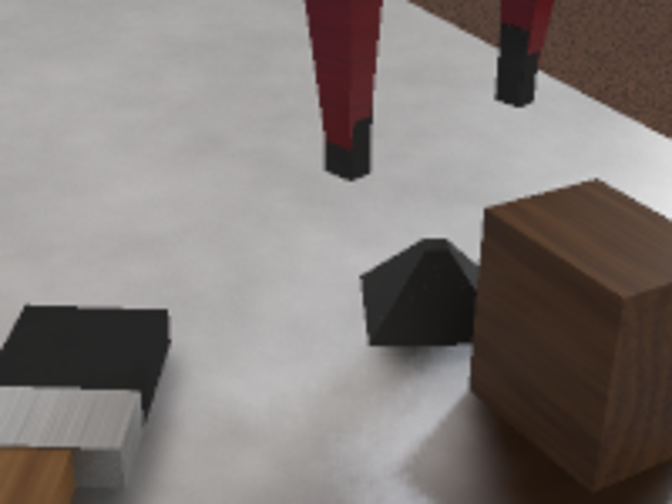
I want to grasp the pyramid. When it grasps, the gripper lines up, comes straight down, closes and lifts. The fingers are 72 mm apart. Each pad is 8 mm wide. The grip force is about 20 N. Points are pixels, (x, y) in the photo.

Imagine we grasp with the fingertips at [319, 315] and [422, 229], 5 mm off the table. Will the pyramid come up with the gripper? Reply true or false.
false
